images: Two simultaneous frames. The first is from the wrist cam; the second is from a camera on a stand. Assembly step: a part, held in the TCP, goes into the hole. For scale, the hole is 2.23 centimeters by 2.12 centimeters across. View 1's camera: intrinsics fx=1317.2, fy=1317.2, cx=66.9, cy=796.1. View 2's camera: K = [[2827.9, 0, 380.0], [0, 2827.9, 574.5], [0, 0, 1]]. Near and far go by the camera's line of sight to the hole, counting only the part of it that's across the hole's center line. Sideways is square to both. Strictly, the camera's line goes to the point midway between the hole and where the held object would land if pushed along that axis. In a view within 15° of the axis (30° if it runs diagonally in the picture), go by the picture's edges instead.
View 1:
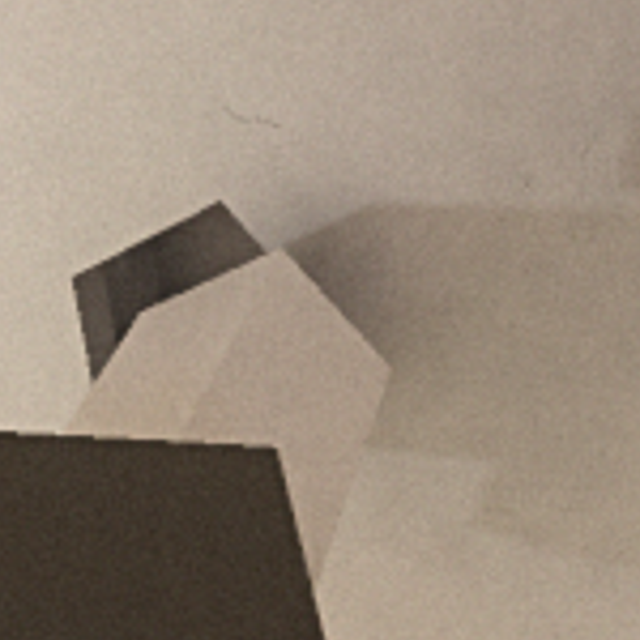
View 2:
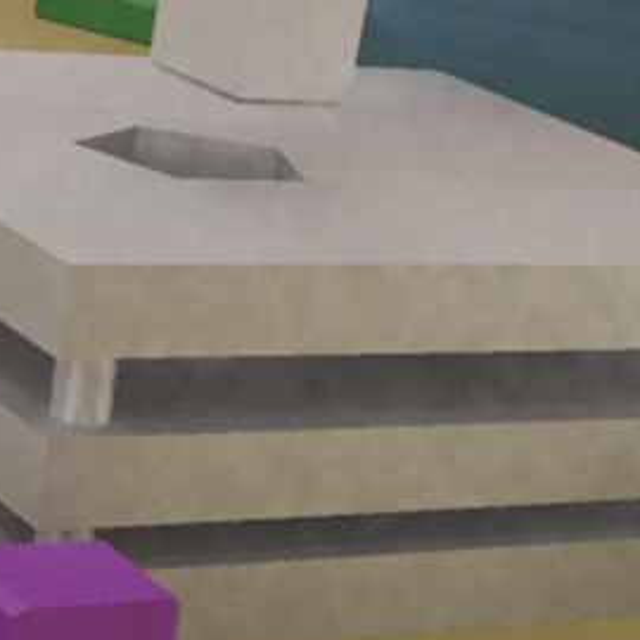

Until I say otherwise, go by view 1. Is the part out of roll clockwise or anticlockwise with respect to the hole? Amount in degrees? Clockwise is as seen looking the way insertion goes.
0°
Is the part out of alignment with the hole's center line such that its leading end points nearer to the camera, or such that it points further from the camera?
Nearer
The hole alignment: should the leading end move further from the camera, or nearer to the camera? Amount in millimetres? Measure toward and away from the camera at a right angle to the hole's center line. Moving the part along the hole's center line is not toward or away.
4.2 mm further
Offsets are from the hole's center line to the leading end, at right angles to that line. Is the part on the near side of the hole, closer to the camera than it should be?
Yes
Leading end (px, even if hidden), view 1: [259, 372]
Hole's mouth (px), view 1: [196, 350]
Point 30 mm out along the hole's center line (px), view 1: [85, 518]
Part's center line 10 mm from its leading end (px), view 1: [227, 437]
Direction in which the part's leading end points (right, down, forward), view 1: [0.32, -0.68, 0.66]
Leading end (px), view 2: [250, 82]
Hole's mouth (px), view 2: [194, 154]
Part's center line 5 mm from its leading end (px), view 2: [260, 30]
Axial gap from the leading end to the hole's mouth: 6.7 mm
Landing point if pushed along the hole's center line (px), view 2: [241, 150]
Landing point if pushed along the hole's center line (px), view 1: [276, 341]
